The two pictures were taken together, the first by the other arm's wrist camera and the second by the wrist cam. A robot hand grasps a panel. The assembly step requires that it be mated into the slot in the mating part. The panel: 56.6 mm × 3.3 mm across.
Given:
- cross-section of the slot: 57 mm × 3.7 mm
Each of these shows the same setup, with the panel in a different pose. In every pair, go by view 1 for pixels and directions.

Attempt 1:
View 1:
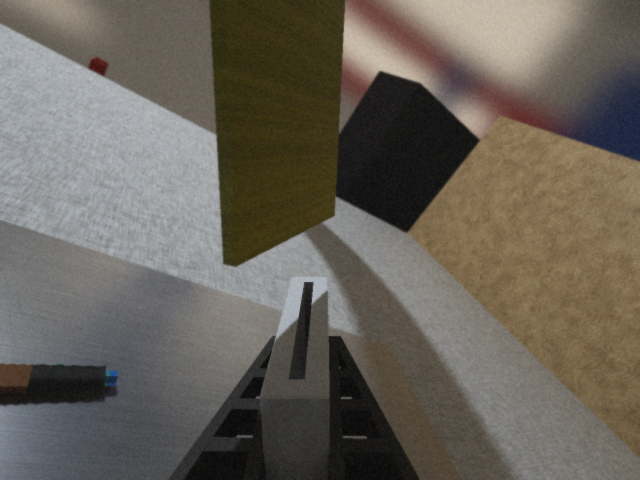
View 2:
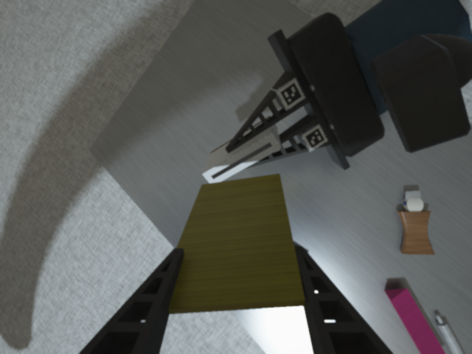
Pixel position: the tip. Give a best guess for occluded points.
[293, 234]

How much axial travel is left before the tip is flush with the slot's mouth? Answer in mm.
26 mm

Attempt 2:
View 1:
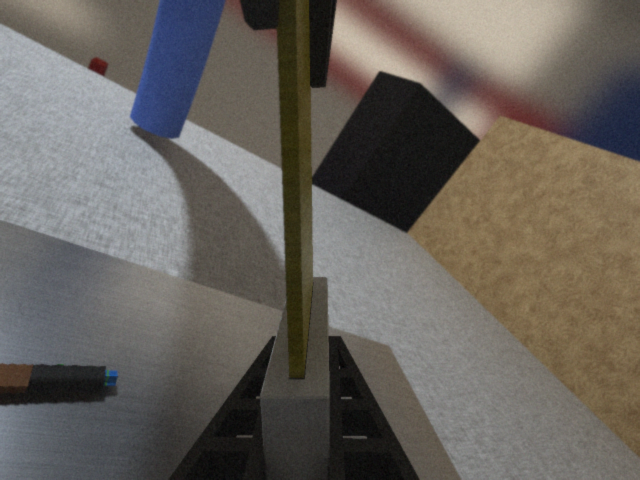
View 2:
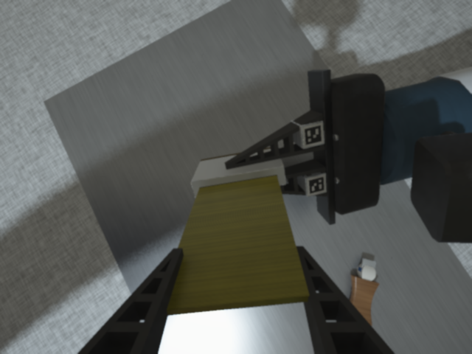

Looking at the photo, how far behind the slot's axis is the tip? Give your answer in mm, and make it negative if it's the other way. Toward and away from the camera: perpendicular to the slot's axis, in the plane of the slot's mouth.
0

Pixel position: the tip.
[304, 316]

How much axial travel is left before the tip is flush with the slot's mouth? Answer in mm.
0 mm

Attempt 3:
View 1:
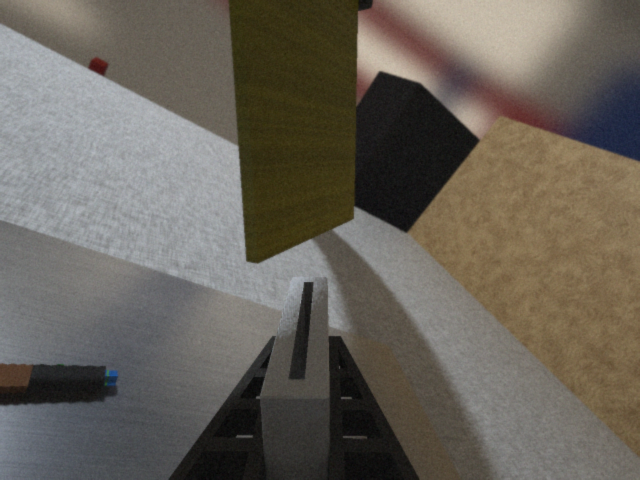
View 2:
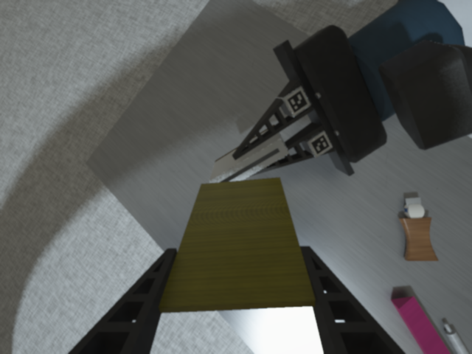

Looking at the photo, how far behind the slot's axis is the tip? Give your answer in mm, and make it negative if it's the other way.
5

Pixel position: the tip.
[312, 235]

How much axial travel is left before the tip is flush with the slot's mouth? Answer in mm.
24 mm

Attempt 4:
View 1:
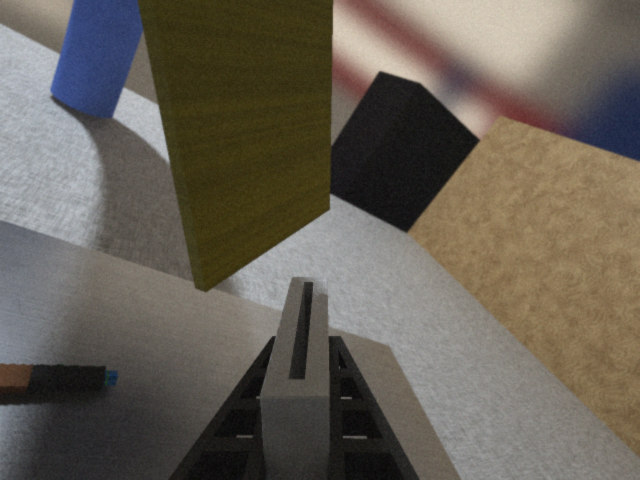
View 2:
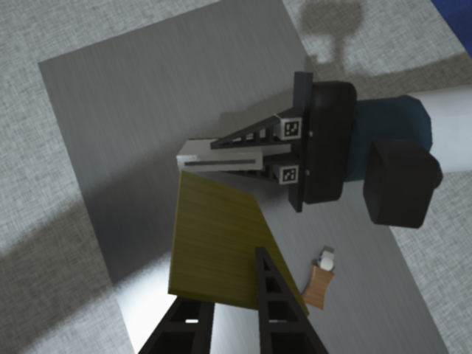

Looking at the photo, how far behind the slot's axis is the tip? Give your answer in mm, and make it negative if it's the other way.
0

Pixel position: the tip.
[277, 240]

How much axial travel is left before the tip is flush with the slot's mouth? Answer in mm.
25 mm

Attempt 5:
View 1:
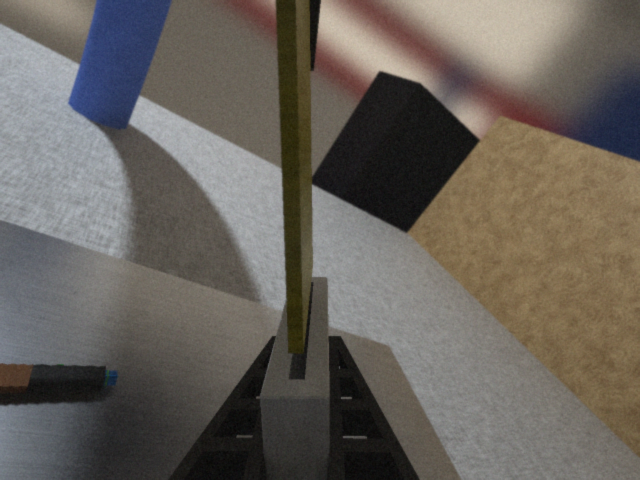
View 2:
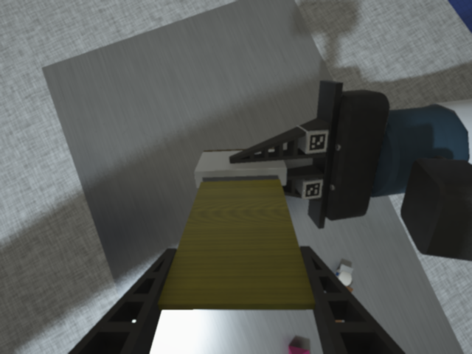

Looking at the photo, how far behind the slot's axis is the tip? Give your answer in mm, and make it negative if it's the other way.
0

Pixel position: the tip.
[304, 298]

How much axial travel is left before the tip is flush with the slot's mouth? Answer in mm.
6 mm
